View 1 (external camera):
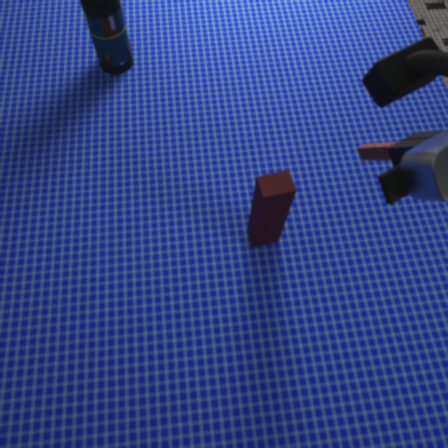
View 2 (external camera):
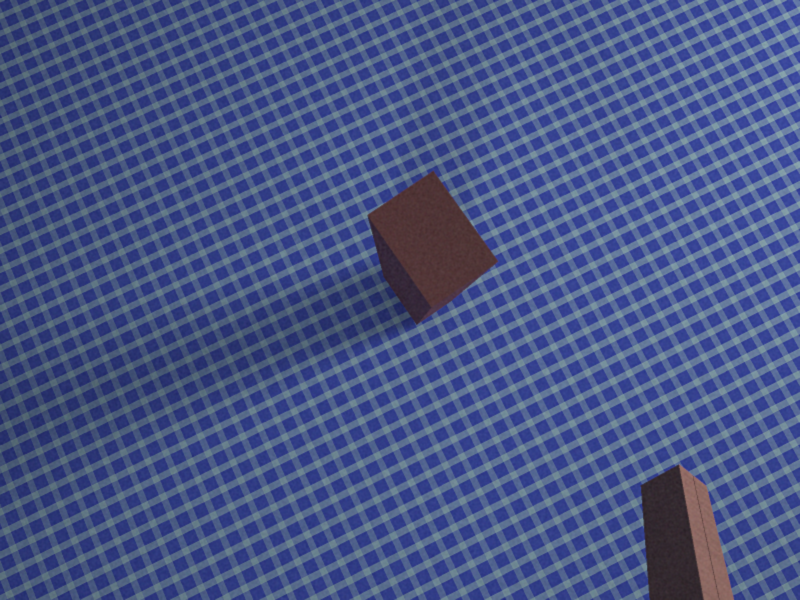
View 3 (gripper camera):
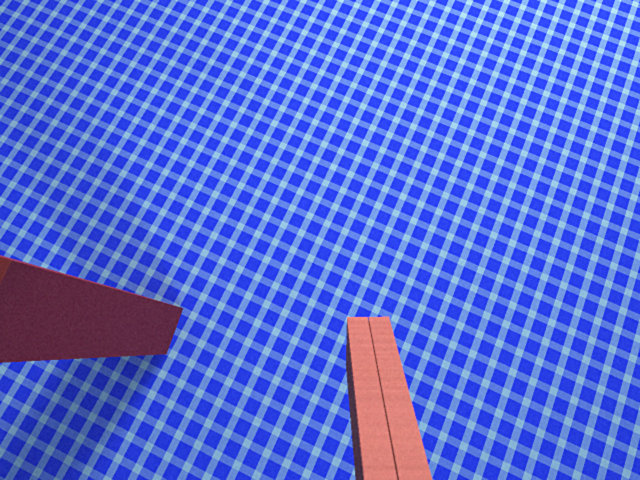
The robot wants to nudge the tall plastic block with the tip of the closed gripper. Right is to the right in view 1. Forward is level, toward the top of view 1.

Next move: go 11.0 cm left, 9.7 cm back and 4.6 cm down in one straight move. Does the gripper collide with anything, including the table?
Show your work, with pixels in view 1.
Path of the gripper's tip: (361, 152) to (243, 265)
Height above the table: 10.6 cm to 6.0 cm
Nothing is in the way.
Answer: No
